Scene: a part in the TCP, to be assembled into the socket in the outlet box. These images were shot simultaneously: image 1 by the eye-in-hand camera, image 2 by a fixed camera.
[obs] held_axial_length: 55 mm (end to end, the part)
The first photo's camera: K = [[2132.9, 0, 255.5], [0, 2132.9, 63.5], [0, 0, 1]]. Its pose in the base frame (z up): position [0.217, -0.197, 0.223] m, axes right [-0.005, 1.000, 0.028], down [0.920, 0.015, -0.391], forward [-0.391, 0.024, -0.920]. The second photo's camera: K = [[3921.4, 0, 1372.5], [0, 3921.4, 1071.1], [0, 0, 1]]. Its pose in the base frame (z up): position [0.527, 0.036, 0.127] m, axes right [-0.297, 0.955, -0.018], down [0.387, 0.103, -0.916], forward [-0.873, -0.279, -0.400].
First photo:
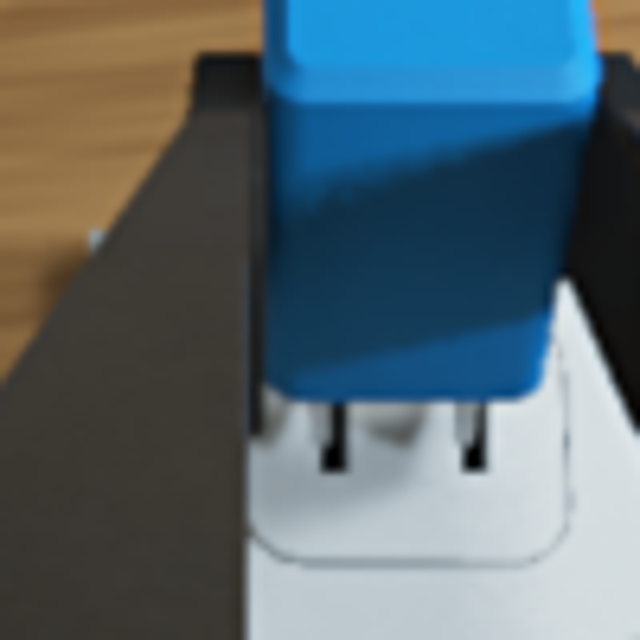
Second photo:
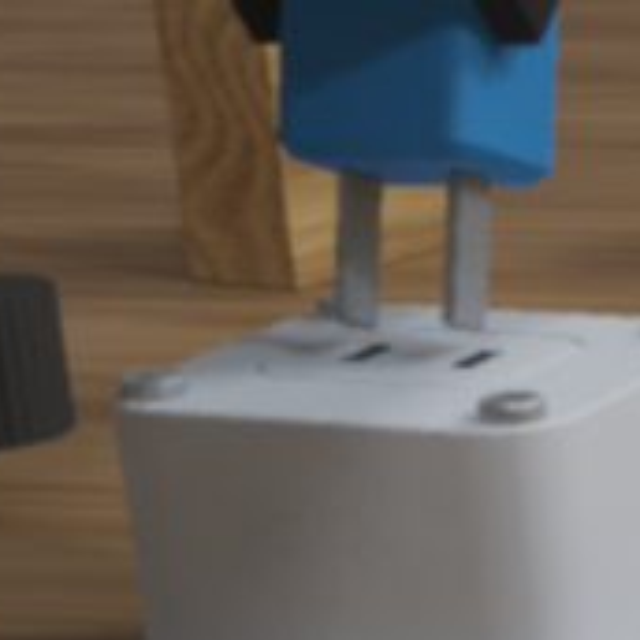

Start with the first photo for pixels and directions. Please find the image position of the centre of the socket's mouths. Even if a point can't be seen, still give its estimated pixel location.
(404, 431)

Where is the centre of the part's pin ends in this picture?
(390, 417)

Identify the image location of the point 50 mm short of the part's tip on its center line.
(422, 28)

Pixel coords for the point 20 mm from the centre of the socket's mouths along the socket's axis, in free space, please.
(426, 374)

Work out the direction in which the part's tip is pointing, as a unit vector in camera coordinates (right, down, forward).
[0.00, 0.68, 0.74]

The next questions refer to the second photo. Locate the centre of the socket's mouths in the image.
(421, 356)

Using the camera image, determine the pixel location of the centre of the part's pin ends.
(409, 328)

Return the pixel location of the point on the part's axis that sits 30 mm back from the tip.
(420, 34)

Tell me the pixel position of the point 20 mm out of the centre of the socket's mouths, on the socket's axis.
(398, 161)

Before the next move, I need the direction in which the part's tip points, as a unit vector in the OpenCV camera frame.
[-0.06, 1.00, 0.08]

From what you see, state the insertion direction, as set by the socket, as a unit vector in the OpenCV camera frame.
[0.02, 0.92, 0.40]

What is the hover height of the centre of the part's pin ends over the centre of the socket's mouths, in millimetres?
2.7 mm

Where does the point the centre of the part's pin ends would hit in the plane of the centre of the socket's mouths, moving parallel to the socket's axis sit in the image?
(412, 354)

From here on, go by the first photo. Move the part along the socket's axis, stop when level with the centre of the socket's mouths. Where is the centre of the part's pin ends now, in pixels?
(387, 424)

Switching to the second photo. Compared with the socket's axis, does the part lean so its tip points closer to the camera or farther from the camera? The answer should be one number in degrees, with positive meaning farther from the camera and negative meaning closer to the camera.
-18

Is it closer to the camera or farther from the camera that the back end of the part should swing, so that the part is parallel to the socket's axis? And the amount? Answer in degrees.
closer, 18 deg

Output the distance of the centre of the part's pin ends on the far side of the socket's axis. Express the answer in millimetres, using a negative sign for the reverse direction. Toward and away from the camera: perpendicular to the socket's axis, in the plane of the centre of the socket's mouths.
1.3

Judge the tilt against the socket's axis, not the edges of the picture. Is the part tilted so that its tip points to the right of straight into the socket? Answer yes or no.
no

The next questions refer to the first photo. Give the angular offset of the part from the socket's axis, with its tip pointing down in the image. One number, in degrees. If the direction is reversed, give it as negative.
20

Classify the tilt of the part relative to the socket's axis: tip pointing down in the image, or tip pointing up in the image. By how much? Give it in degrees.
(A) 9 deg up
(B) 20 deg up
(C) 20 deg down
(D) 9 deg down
C
